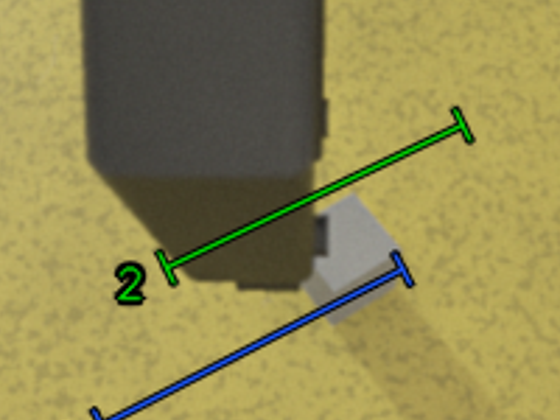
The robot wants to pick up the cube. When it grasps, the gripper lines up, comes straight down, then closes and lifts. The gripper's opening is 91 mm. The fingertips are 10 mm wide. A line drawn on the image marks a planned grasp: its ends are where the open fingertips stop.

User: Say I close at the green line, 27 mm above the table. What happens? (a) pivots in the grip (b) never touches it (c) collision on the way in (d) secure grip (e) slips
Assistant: b
